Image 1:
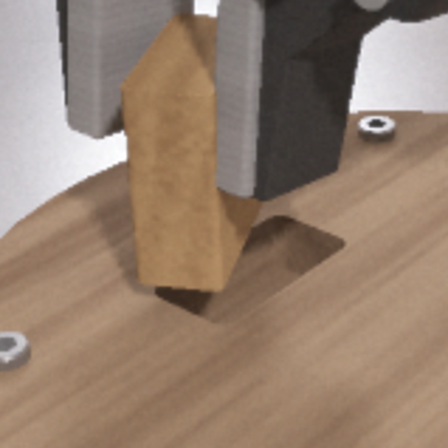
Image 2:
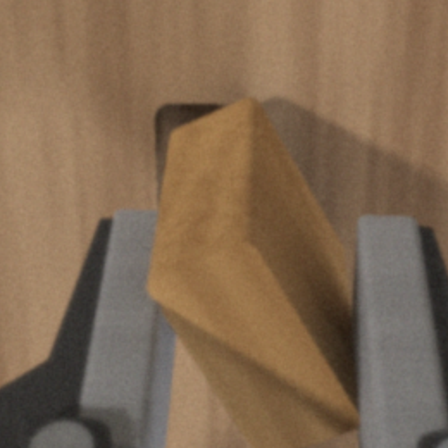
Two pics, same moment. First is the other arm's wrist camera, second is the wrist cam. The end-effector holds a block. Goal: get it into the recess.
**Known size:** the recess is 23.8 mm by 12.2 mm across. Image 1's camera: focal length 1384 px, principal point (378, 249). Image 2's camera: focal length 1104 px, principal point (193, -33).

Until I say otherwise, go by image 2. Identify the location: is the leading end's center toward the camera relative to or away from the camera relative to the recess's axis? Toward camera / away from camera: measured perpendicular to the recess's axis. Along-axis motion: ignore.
toward
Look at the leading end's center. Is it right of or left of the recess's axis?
right
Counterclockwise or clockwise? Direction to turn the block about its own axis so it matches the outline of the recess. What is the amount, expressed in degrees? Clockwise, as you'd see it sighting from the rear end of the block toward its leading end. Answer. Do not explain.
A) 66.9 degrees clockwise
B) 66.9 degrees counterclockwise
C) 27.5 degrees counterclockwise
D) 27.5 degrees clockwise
D
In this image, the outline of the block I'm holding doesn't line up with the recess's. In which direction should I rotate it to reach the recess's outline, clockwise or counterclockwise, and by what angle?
Clockwise, 27.5°.
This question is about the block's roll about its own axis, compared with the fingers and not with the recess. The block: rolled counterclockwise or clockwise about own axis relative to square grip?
counterclockwise
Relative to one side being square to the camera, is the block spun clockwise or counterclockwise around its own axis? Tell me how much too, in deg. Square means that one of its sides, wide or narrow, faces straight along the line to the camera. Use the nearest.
counterclockwise, 27.7 degrees
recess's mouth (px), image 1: (252, 266)
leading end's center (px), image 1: (203, 239)
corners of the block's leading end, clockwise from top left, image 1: (187, 191), (265, 199), (222, 292), (135, 283)
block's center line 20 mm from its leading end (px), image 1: (194, 86)
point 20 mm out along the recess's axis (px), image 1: (247, 116)
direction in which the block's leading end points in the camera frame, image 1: [-0.01, 0.85, 0.52]
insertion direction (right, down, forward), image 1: [-0.01, 0.85, 0.52]
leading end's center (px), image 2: (259, 194)
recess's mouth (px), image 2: (212, 198)
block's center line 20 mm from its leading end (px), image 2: (257, 323)
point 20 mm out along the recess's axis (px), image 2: (202, 322)
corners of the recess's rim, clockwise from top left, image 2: (153, 102), (268, 104), (266, 288), (159, 285)
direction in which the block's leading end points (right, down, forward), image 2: [0.06, -0.38, 0.92]
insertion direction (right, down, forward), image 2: [0.06, -0.38, 0.92]
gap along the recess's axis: 3.4 mm
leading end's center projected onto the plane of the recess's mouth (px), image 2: (259, 176)
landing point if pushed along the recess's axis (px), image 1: (205, 263)
